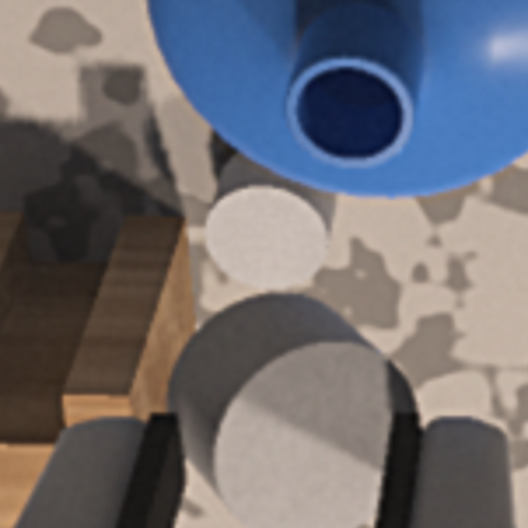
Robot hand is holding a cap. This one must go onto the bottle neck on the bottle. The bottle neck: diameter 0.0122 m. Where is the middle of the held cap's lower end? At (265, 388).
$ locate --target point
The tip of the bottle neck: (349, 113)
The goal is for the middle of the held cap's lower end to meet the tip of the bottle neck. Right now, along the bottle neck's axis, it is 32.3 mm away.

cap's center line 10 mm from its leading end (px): (310, 434)
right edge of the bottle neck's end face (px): (414, 128)
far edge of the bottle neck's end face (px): (337, 167)
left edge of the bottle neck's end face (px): (285, 98)
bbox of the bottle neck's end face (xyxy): [284, 56, 415, 169]
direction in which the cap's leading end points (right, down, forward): [-0.50, -0.32, 0.81]
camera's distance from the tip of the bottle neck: 21.6 cm
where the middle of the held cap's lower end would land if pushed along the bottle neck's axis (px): (314, 180)
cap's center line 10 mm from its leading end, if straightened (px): (247, 465)
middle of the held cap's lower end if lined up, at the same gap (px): (304, 316)
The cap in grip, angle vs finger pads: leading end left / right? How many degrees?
30 degrees left
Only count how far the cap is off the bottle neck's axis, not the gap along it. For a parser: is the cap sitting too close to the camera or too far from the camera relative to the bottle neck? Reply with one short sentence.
It is too far from the camera.
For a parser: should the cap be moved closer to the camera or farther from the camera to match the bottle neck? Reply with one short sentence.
It should be moved closer to the camera.
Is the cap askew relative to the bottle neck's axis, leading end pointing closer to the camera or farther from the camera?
farther
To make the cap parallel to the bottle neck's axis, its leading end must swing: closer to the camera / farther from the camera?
closer
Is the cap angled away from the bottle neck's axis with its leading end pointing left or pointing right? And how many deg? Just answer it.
25 degrees left
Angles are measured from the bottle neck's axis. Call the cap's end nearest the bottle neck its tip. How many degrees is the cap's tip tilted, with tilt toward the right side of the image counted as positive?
-25°
